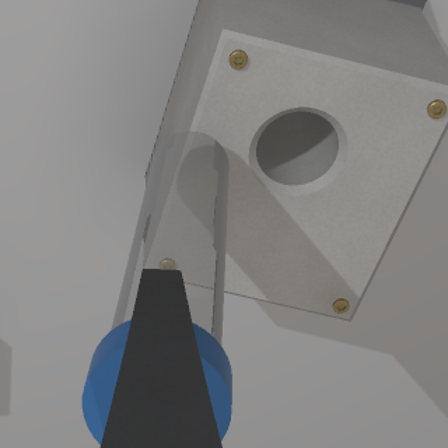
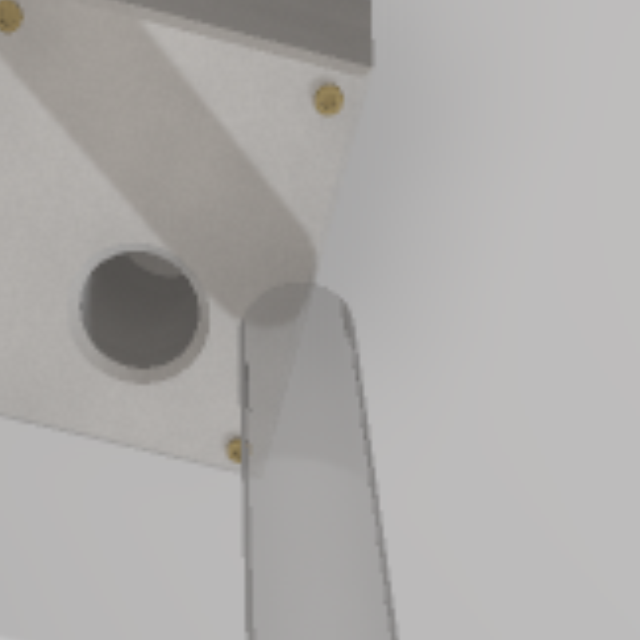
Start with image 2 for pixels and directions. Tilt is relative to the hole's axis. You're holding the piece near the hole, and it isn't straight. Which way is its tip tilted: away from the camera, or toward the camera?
toward
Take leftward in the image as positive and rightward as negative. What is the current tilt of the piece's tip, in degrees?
6°
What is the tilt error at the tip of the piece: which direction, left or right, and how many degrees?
Left, 6°
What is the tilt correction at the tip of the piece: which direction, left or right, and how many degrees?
Right, 6°
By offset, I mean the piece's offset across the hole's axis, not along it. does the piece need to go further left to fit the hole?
yes
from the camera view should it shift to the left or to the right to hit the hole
to the left
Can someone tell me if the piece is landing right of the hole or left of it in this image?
It's landing right of it.
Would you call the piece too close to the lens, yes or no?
Yes
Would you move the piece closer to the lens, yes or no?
No
